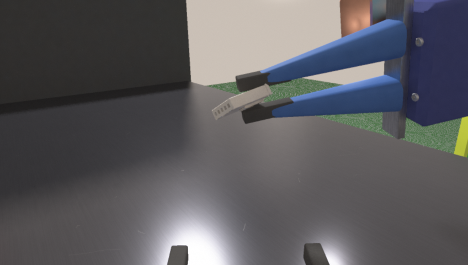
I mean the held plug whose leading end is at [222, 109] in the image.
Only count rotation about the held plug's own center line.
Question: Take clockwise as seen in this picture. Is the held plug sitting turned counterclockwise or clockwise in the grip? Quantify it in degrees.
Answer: counterclockwise, 29.0°
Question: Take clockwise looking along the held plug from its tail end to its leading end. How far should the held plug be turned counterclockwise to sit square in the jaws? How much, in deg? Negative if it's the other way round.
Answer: 29.0
